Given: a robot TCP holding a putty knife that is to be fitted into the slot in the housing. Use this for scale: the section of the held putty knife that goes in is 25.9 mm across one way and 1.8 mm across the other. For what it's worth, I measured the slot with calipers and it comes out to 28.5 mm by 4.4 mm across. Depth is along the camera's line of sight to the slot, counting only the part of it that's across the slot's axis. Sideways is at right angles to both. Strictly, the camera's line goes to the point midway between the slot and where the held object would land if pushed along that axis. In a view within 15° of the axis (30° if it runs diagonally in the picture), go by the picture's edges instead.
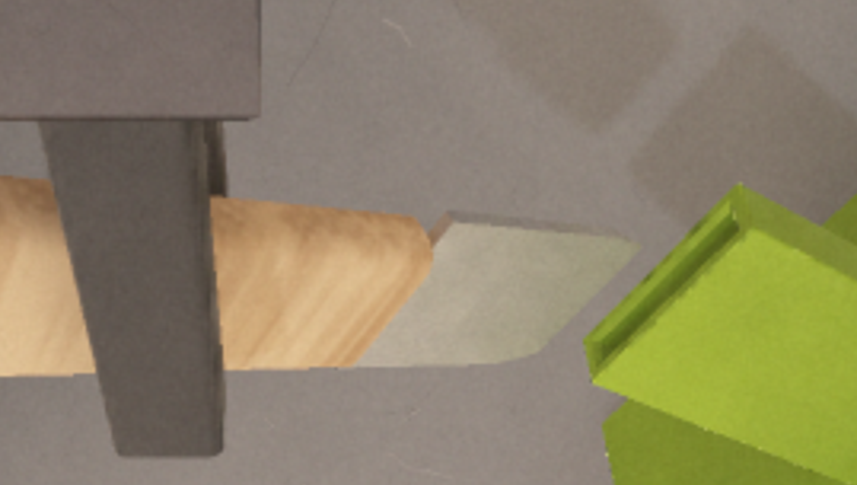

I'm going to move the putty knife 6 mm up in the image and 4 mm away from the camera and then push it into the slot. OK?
Not yet. Swing the putty knife's tail end 12 deg up in the image and 24 deg away from the camera, pivoting on its tip. Then make that move, and guide it straight in.
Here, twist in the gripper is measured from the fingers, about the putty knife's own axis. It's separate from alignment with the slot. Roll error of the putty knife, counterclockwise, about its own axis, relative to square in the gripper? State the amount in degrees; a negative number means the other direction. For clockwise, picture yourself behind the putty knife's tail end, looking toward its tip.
1
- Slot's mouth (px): (659,289)
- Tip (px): (584,301)
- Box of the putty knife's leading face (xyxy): [534, 243, 641, 352]
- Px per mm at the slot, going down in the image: 7.2
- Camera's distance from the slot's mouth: 17.3 cm
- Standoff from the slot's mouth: 13 mm
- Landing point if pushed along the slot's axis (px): (653,331)
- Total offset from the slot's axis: 7 mm
